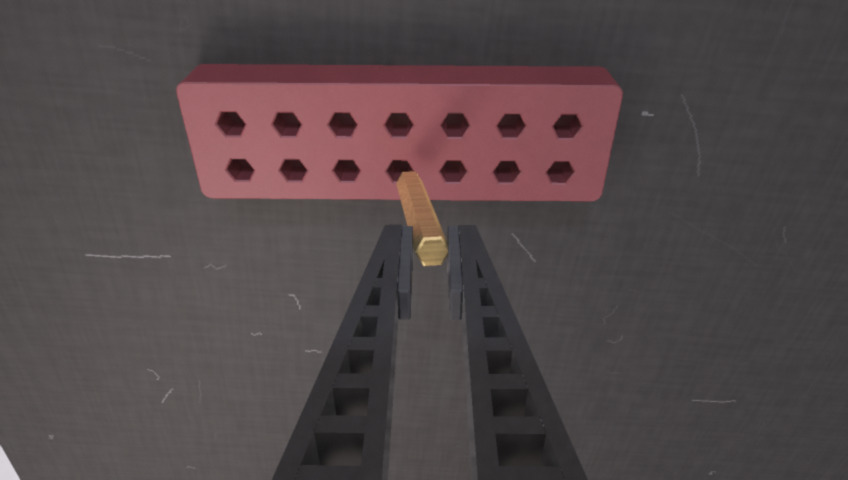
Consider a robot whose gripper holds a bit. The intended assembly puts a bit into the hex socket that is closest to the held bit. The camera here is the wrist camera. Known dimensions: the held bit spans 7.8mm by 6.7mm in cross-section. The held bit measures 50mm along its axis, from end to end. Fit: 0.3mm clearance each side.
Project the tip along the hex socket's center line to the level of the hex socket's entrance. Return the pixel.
(409, 171)

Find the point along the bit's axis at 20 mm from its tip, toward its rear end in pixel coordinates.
(417, 205)

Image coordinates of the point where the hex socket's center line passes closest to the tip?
(399, 182)

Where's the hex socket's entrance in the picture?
(400, 171)

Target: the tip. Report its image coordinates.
(409, 182)

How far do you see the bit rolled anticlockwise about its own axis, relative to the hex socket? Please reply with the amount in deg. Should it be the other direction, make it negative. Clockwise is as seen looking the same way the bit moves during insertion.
0

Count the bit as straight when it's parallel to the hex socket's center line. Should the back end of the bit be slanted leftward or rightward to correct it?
It should be slanted leftward.

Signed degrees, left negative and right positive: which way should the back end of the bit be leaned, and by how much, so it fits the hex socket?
-7°

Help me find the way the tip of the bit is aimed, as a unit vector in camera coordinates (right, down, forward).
[-0.13, -0.39, 0.91]

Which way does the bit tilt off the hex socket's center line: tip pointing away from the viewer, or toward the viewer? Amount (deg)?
12° away

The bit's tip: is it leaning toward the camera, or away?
away
